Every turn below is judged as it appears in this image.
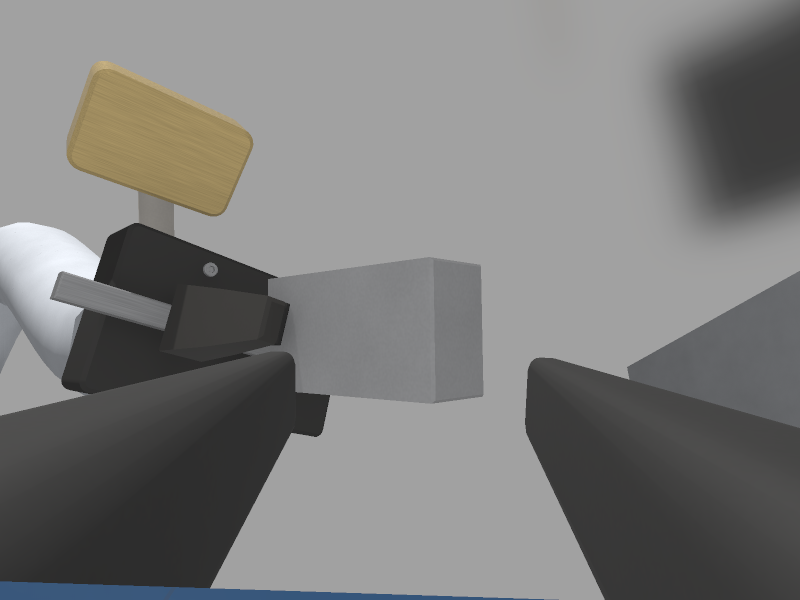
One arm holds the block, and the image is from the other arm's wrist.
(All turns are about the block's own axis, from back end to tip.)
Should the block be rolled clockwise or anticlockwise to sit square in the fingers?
clockwise
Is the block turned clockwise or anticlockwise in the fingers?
anticlockwise
